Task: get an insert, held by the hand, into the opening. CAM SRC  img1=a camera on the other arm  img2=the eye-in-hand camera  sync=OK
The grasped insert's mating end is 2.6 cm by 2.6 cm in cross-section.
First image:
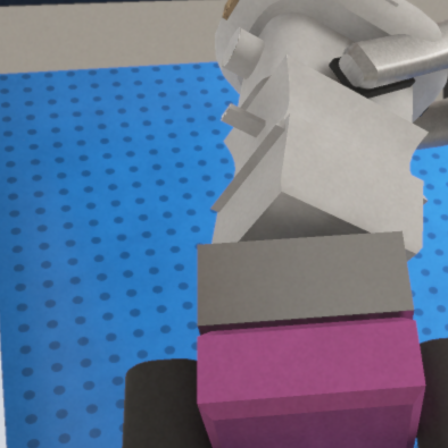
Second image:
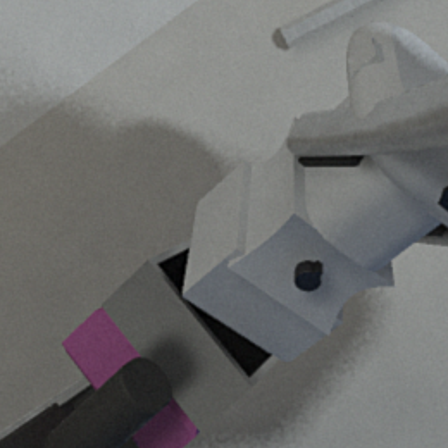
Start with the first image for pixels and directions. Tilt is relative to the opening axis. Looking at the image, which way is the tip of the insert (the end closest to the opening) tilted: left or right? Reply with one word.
left

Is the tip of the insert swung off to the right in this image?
No.

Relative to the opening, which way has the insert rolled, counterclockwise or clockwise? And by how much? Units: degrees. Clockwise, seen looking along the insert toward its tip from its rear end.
32° counterclockwise

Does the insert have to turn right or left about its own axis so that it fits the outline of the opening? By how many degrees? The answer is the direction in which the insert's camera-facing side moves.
32° left

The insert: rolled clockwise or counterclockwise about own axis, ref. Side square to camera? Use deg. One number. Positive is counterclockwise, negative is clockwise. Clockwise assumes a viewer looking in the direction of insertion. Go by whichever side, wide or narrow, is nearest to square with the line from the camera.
27

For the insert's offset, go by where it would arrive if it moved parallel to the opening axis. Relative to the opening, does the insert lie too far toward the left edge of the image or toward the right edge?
It lies too far toward the right edge.

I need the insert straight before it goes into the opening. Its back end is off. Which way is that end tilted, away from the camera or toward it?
Away from the camera.

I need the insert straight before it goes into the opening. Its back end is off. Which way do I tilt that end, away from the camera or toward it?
Toward the camera.

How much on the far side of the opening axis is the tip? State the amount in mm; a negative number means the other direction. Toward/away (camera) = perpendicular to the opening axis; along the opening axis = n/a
-1

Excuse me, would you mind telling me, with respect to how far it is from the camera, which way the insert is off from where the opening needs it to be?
Too near the camera
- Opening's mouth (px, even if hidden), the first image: (304, 292)
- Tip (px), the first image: (311, 263)
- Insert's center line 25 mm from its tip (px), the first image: (322, 154)
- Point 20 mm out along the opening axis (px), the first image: (297, 197)
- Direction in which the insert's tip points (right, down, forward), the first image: [-0.04, 0.83, -0.55]
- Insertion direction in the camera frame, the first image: [0.10, 0.86, -0.50]
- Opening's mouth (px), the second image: (228, 300)
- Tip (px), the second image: (237, 282)
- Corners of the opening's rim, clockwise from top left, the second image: (156, 263), (211, 236), (293, 333), (249, 378)
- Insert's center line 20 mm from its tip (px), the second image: (306, 225)
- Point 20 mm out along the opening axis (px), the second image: (298, 237)
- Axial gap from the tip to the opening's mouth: 5 mm
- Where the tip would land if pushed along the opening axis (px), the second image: (221, 297)
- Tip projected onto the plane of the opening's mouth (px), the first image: (313, 287)

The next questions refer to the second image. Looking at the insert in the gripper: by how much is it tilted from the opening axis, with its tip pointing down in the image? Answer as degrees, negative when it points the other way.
-3

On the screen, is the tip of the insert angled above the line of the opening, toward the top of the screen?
Yes
